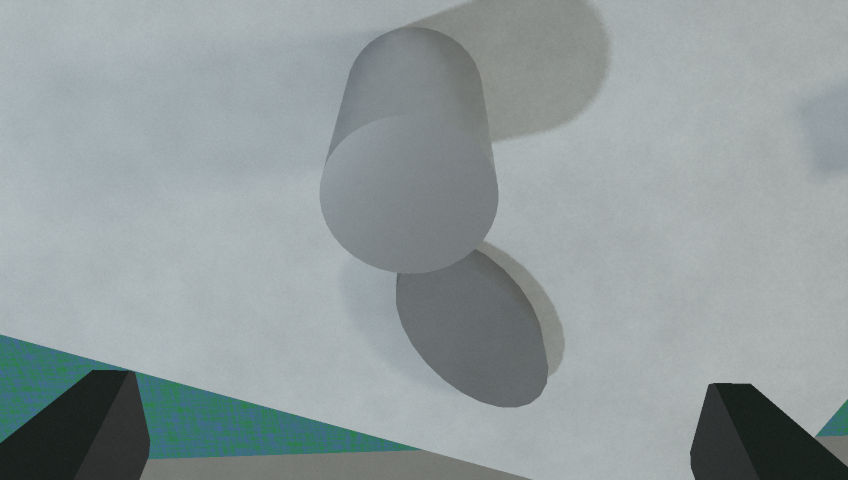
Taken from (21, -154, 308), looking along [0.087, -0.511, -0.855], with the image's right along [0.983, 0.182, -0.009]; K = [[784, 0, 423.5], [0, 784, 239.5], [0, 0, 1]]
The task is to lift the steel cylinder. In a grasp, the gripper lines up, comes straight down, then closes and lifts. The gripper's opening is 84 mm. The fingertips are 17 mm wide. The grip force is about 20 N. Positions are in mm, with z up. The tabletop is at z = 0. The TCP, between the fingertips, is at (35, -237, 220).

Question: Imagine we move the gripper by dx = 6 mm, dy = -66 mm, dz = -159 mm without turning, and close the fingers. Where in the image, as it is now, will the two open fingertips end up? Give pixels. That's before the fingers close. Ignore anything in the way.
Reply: (295, 237) and (523, 242)

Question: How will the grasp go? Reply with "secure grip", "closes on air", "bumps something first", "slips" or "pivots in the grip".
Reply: slips
